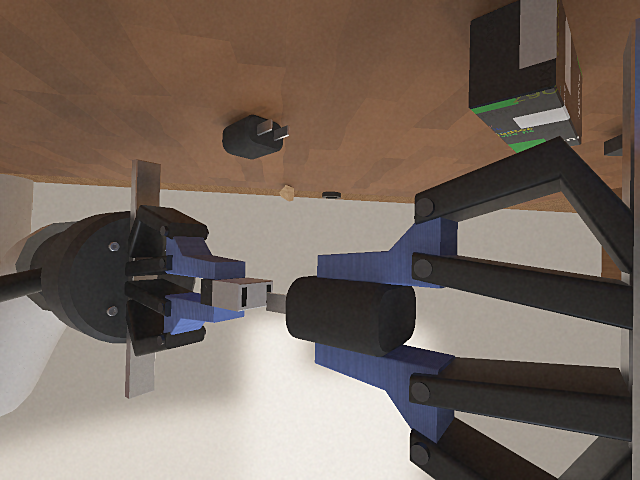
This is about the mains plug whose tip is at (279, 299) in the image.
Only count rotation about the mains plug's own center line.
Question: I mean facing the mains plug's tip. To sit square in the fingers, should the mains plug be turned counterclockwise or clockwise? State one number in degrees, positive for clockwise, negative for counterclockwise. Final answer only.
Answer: 0
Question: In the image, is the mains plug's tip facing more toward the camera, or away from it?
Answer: away
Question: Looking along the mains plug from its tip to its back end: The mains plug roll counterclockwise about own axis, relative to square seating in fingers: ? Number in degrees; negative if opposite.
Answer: 0
